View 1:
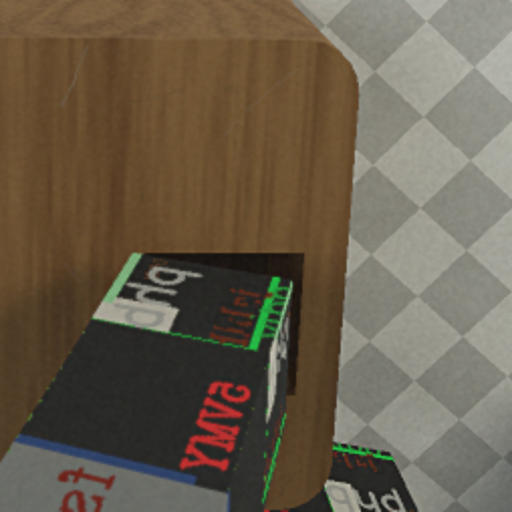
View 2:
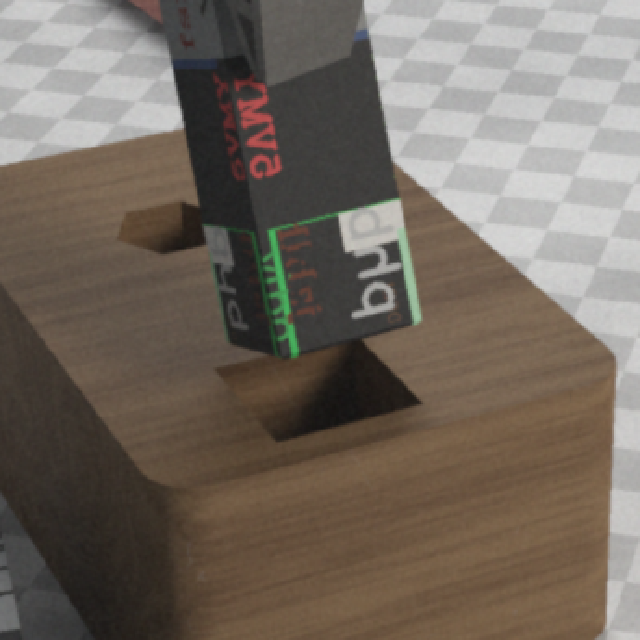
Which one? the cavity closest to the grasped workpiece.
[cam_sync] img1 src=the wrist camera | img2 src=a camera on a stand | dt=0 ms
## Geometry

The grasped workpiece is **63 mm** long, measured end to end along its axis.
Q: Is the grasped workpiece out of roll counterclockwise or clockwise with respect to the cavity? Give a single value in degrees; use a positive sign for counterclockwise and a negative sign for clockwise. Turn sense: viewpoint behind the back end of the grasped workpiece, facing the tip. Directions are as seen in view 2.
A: 1

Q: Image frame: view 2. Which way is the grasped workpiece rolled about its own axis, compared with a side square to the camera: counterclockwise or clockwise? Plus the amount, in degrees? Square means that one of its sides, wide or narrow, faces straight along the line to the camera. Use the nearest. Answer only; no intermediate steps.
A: 21° counterclockwise

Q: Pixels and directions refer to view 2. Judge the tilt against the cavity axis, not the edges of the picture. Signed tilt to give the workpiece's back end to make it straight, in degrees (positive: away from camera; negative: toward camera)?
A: -19°

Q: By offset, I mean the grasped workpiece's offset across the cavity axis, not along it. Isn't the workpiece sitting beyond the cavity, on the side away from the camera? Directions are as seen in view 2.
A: Yes

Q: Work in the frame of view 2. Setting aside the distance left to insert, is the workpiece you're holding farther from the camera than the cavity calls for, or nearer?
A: Farther
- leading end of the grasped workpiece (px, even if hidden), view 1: (209, 335)
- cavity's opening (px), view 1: (221, 325)
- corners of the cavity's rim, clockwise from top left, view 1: (144, 252), (304, 253), (295, 395), (139, 396)
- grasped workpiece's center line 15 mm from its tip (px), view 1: (175, 417)
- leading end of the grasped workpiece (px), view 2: (323, 335)
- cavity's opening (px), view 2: (317, 386)
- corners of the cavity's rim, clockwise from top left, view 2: (213, 368), (355, 333), (423, 403), (276, 442)
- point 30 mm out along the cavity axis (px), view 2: (310, 152)
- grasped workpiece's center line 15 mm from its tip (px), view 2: (299, 209)
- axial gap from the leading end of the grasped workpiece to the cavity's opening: 5.2 mm
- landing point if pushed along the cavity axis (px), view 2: (324, 373)
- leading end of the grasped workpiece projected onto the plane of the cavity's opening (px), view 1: (202, 310)
